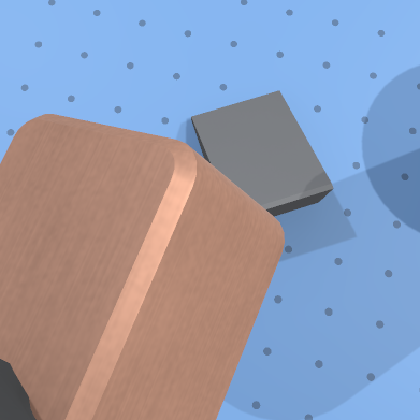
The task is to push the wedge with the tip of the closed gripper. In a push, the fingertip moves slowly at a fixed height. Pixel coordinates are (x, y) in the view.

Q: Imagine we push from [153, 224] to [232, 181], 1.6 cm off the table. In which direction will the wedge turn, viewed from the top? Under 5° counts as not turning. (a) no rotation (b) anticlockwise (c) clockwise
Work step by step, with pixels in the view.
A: In the view, it goes mostly right.
The center of mass is at [261, 169]. Projected to the push's height, it's at [264, 164].
The push's line passes through the center of mass.
Pushing right, through the center of mass, slides it with almost no turn.
Answer: a
